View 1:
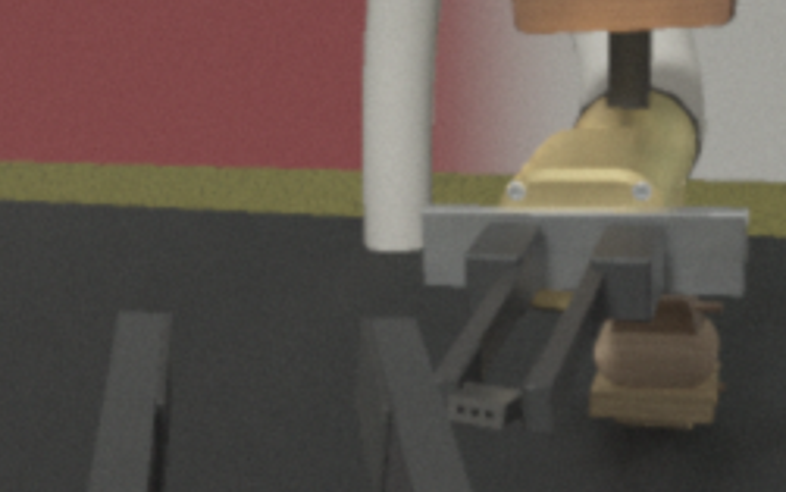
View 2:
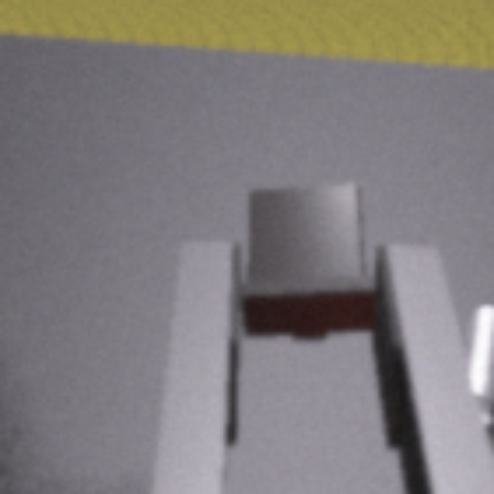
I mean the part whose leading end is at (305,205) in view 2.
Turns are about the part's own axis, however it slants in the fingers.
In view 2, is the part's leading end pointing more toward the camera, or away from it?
away
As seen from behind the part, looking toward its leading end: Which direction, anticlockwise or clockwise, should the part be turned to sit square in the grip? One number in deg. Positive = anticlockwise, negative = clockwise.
-6
